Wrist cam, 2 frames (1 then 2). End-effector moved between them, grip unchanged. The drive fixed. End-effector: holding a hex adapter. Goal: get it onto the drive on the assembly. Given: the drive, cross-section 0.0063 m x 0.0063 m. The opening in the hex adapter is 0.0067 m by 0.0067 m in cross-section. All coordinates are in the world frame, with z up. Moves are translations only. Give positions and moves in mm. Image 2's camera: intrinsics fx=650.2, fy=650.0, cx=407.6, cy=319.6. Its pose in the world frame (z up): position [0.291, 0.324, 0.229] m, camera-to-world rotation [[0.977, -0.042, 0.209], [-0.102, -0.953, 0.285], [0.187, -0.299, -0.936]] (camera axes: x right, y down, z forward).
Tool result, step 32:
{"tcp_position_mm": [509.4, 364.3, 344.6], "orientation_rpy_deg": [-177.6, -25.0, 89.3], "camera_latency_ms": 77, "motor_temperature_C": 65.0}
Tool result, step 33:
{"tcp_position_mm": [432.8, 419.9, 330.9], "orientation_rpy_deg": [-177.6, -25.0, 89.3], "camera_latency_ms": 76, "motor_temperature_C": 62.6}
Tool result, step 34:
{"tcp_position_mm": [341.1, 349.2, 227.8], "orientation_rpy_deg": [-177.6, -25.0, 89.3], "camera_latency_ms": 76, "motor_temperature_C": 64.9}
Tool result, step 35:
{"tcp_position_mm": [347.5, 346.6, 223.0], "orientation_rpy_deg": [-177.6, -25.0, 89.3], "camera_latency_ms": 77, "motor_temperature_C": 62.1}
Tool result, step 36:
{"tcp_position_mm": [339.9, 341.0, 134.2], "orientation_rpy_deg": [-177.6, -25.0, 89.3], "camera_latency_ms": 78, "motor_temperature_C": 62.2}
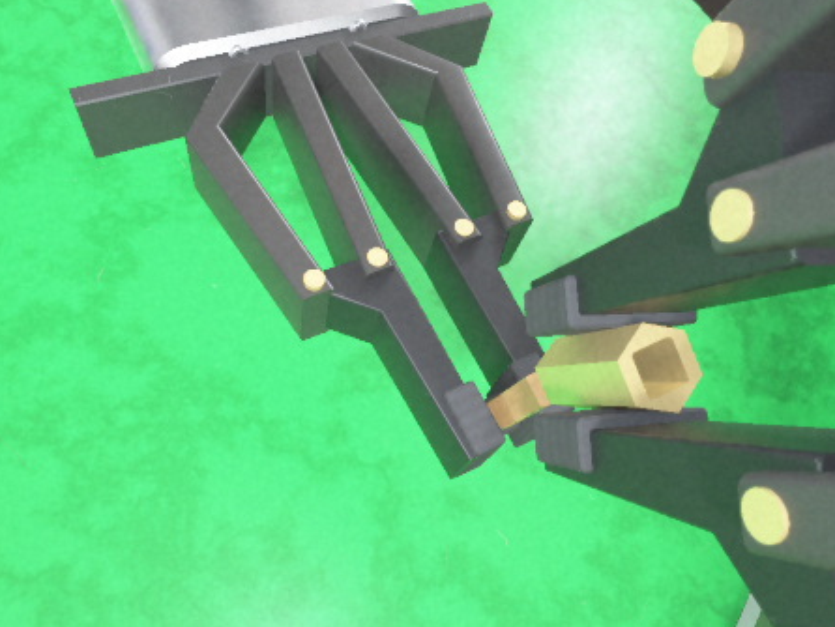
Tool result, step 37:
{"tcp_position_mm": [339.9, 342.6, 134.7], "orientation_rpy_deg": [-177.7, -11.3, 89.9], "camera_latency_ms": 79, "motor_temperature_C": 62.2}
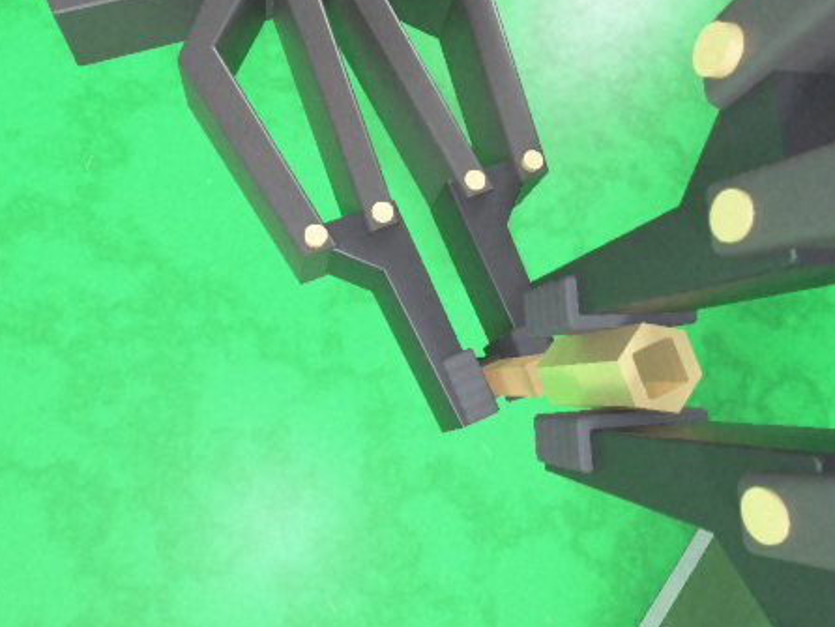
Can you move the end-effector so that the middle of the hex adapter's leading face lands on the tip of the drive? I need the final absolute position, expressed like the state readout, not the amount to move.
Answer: [339.7, 344.4, 126.0]
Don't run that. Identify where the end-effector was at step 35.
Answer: [347.5, 346.6, 223.0]
